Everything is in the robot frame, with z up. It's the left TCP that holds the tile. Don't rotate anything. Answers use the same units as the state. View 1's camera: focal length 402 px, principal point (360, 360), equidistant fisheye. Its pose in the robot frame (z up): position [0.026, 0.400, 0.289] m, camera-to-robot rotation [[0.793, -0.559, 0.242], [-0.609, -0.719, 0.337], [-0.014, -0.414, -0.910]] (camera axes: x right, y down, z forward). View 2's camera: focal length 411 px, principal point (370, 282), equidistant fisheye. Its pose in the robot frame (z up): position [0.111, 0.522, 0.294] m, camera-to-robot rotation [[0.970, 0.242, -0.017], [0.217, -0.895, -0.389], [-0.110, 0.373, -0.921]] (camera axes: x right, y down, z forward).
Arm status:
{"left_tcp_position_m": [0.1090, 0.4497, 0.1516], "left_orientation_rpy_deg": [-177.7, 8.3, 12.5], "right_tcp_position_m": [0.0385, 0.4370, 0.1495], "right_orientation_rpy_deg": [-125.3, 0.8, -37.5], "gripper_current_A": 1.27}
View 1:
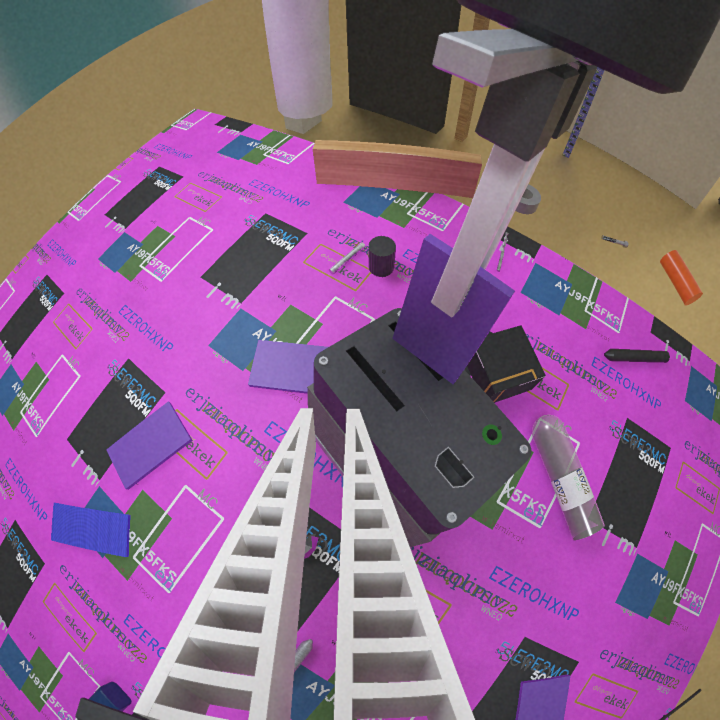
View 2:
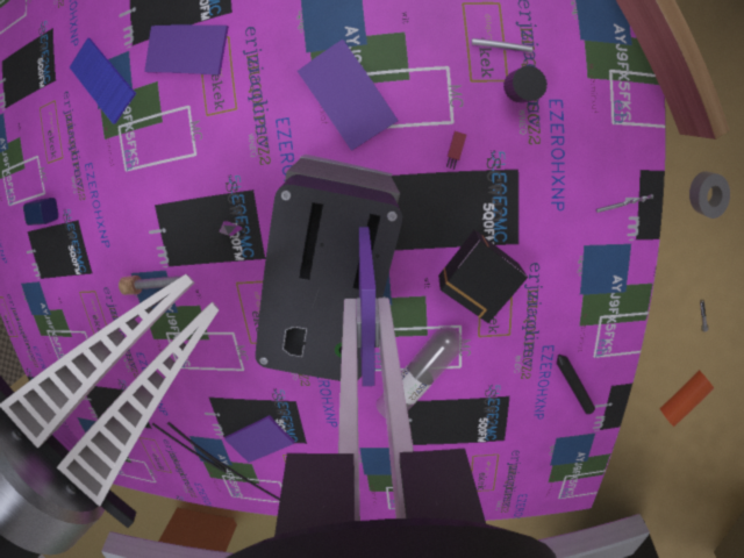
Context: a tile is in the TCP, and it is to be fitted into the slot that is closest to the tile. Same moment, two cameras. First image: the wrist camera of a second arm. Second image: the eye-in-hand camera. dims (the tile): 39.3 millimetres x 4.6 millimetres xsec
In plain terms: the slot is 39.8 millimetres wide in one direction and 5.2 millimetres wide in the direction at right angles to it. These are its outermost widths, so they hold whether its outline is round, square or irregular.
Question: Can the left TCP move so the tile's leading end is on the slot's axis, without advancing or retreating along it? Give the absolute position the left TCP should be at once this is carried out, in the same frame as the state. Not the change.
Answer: [0.1089, 0.4560, 0.1516]
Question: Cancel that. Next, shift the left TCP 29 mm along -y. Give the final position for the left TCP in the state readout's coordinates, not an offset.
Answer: [0.1090, 0.4207, 0.1516]
